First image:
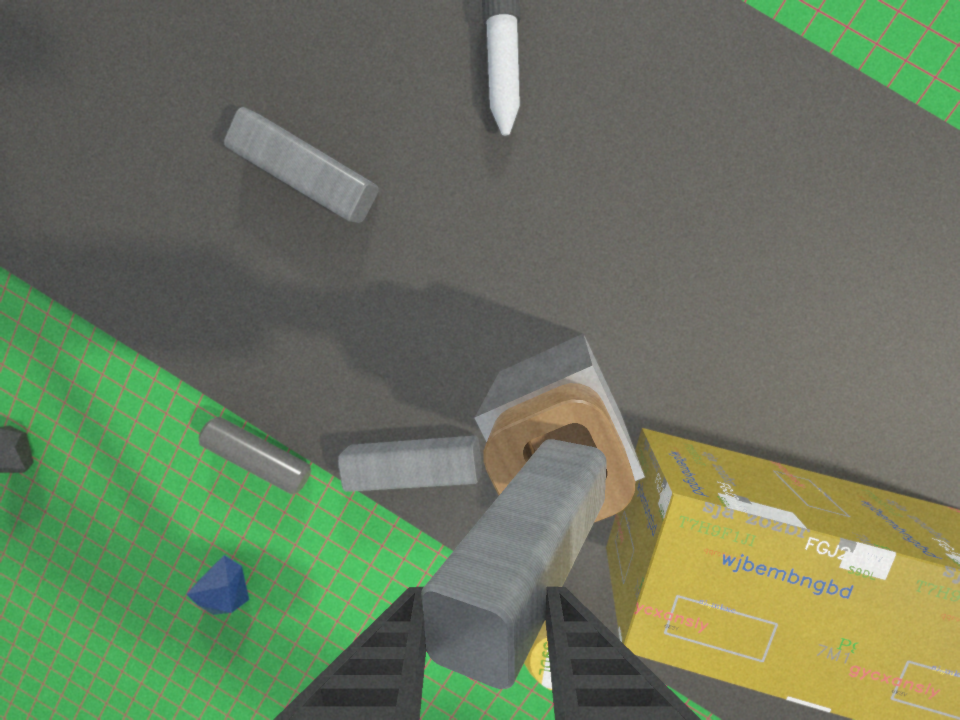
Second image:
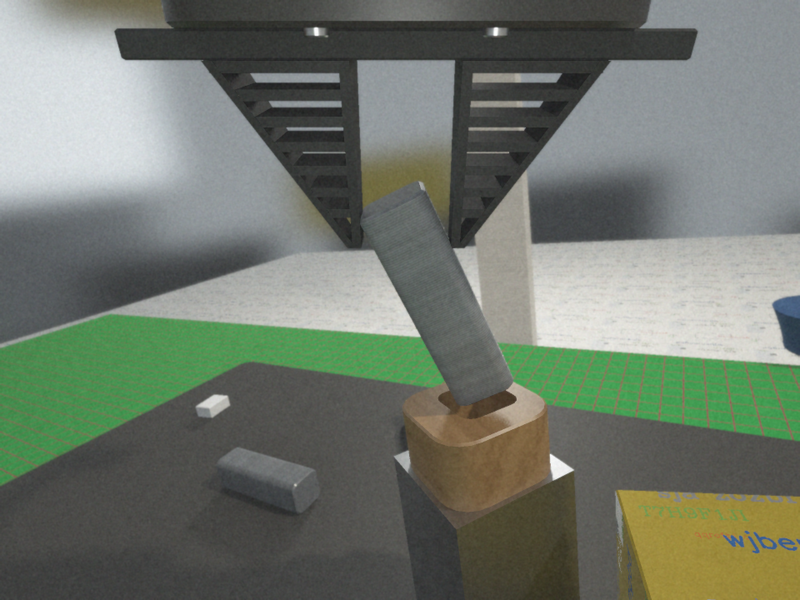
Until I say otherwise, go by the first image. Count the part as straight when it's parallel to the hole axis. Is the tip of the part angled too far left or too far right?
Too far right
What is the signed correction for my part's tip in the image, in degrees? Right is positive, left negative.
-19°
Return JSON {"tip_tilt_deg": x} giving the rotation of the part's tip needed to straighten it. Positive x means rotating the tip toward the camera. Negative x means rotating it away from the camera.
{"tip_tilt_deg": -7}
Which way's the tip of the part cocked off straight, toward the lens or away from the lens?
Toward
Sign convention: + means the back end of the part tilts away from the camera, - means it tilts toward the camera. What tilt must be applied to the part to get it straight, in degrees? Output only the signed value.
-7
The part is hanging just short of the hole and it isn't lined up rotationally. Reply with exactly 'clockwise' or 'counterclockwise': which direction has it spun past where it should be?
clockwise
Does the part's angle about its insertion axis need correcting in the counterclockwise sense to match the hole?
Yes.
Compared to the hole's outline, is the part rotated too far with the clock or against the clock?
with
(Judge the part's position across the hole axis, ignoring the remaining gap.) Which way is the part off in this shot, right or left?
It's off to the right.
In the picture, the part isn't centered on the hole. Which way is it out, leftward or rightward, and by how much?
Rightward, 2 mm
